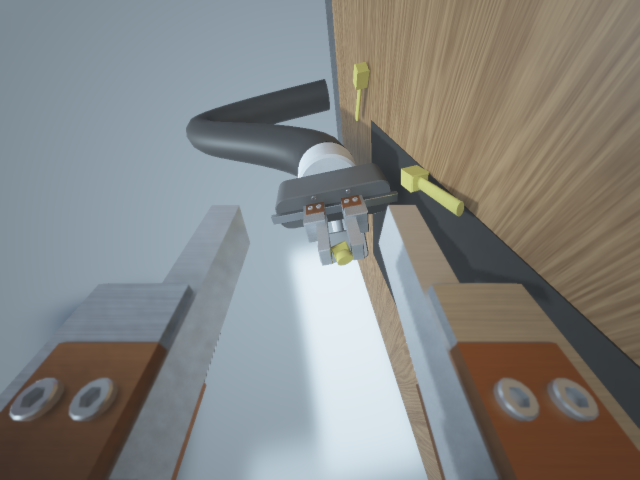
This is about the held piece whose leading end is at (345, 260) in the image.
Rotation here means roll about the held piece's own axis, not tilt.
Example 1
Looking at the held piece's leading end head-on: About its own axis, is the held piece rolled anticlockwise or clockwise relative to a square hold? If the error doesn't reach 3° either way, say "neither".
anticlockwise
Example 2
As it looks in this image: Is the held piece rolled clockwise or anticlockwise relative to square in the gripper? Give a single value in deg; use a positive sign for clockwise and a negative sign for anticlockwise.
-16
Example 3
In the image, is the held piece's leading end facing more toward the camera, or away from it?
toward
